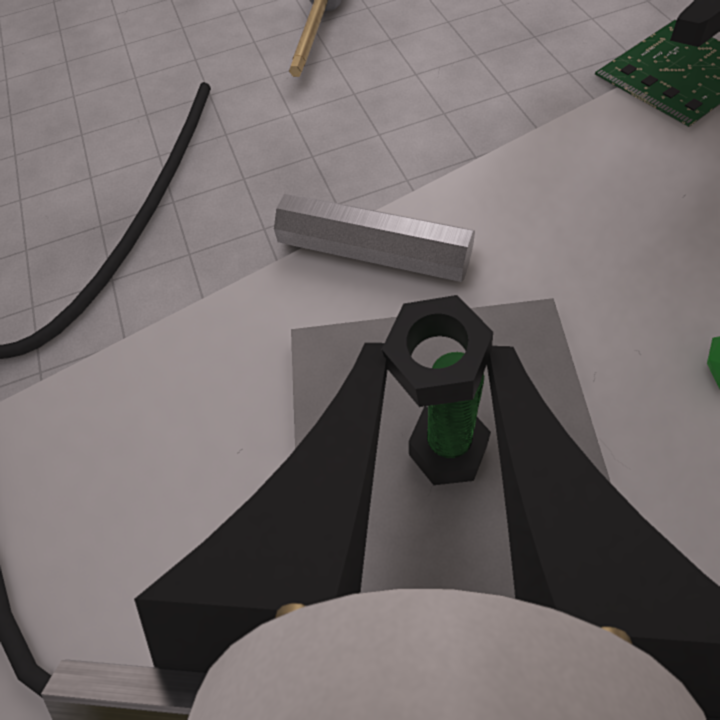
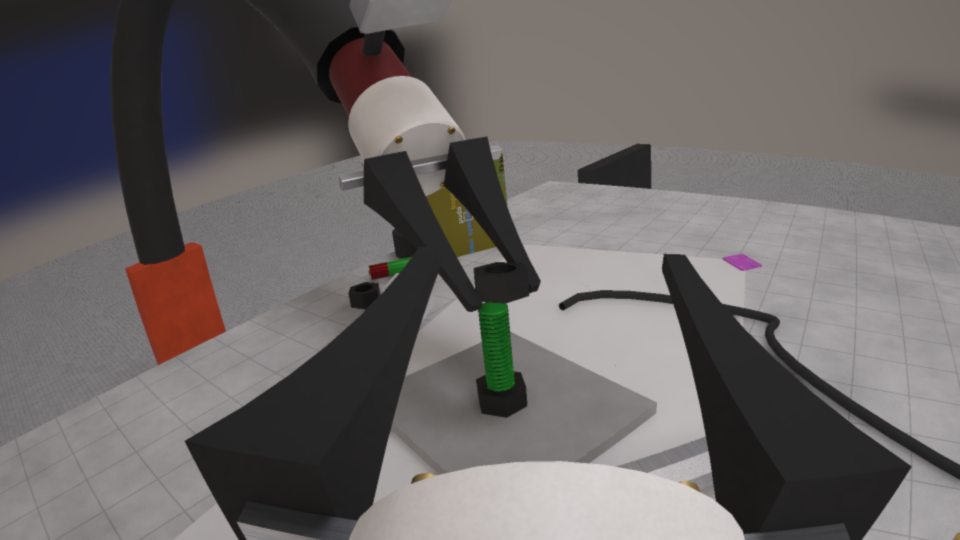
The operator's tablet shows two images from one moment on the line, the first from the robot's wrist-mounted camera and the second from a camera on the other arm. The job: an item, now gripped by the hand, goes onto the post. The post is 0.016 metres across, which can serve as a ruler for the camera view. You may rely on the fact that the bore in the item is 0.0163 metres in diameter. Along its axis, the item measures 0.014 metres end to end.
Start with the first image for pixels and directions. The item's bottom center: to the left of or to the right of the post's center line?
Left
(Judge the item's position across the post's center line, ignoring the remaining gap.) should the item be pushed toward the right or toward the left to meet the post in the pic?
toward the right
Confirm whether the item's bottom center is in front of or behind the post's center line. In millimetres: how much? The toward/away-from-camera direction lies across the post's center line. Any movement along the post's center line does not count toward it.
0.2 mm behind
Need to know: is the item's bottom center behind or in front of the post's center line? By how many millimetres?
0.2 mm behind
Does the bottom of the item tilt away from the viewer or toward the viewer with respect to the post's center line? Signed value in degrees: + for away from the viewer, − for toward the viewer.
5.4
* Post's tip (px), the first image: (457, 373)
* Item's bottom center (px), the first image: (439, 362)
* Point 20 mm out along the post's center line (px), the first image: (461, 336)
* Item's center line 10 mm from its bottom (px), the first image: (437, 346)
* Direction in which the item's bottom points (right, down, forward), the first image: [0.16, 0.42, 0.89]
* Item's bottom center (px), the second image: (501, 294)
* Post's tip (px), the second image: (492, 306)
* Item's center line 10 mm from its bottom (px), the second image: (500, 275)
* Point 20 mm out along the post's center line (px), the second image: (489, 270)
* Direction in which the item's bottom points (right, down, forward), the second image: [0.08, 0.97, 0.25]
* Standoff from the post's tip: 5.3 mm
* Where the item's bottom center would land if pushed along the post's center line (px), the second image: (502, 304)
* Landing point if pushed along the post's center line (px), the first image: (438, 371)
